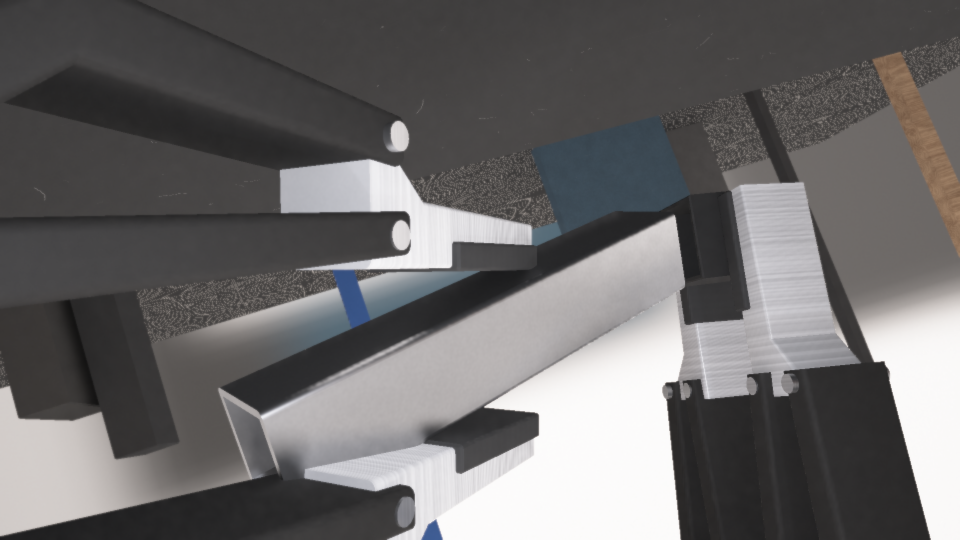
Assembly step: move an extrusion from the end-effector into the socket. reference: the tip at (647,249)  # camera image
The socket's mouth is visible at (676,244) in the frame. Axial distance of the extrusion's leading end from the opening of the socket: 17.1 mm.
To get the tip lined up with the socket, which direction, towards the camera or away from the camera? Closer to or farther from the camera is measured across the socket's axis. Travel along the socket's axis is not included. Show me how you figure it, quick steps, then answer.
Tip at (647,249), socket at (676,244)
Gap along the axis ≈ 17.1 mm
Pushed straight in, it lands at (707,242)
Its miss has a component of 31.3 px towards the camera
Scale that way ≈ 1.82 px/mm
Offset = 31.3 / 1.82 = 17.2 mm
Final answer: Away
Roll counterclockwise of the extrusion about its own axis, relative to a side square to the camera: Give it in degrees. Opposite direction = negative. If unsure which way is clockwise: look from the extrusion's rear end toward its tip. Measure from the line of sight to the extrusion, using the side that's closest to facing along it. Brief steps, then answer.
Across its tip, its midline runs from (641,211) to (653,285)
Square to the camera, that would run from (628,214) to (665,283)
So it's rolled about 24° clockwise
Final answer: -24
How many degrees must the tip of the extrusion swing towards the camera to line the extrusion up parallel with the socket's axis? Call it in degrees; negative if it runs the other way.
25
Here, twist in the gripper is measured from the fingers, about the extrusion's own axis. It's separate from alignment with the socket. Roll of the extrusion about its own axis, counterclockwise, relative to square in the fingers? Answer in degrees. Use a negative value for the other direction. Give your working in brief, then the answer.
Across its tip, its midline runs from (641,211) to (653,285)
Square in the fingers, that would run from (638,211) to (655,285)
So it's rolled about 5° clockwise
Final answer: -5
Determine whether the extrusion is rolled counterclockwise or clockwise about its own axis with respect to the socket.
Clockwise
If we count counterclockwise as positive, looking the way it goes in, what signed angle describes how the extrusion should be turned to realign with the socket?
19°
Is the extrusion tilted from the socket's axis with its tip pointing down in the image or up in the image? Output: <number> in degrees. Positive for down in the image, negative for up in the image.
-14
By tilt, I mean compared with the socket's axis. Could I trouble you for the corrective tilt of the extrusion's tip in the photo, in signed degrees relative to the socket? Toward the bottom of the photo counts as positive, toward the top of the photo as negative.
+14°
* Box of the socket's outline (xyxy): [655, 200, 700, 284]
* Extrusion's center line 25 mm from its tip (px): (581,282)
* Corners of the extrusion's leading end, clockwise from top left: (610,211), (674,211), (686,289), (623,282)
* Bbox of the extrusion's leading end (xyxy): [610, 211, 686, 289]
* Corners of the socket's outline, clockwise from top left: (655,217), (687,200), (700,274), (666,284)
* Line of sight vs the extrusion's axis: 43°
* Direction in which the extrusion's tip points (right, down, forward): [0.75, -0.34, 0.57]
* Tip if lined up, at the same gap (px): (620,250)
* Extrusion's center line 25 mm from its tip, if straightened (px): (554,259)
